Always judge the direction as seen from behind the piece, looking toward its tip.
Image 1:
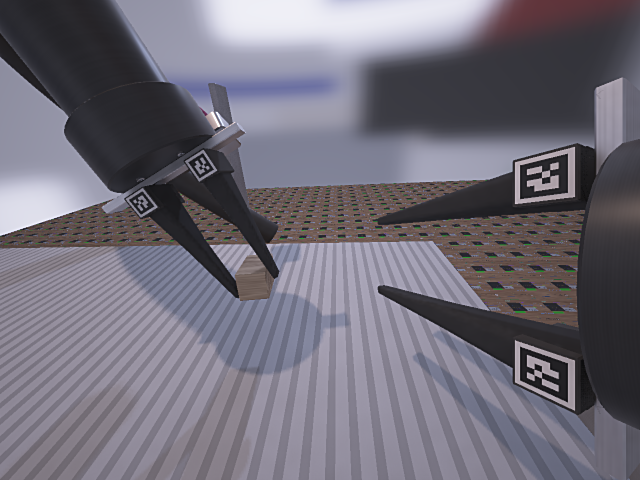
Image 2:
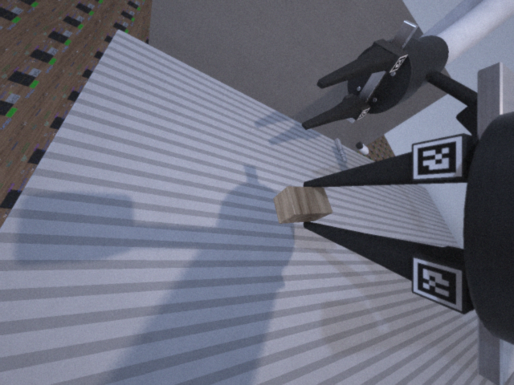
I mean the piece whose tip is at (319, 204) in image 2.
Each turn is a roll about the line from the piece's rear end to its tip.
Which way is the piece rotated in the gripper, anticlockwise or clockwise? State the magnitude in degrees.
anticlockwise, 26°

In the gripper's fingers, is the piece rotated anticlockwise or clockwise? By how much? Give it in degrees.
anticlockwise, 26°

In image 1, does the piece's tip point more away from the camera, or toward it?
toward
